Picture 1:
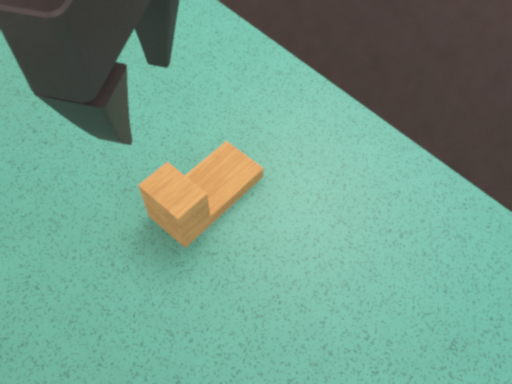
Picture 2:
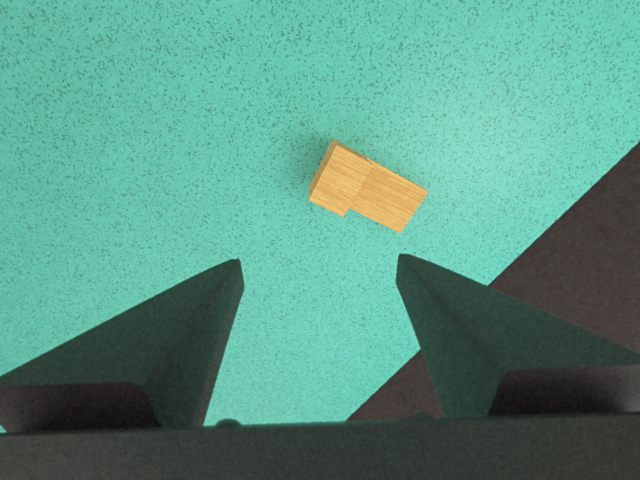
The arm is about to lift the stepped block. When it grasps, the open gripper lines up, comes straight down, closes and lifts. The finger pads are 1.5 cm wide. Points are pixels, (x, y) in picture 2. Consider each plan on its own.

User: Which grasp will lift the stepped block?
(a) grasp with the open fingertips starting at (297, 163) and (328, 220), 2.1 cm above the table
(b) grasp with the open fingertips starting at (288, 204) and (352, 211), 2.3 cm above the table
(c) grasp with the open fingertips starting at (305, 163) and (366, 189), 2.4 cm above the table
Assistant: (c)

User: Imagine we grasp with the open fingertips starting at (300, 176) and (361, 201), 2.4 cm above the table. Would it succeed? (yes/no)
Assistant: yes

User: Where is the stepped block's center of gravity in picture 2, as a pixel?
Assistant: (355, 183)

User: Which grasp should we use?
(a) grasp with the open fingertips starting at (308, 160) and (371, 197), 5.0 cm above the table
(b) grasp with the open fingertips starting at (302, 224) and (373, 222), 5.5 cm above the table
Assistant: (a)

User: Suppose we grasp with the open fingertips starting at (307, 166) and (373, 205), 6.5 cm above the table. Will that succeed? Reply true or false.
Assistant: false

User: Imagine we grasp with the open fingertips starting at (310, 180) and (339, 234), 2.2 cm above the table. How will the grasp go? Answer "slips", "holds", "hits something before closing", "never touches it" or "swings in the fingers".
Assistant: hits something before closing
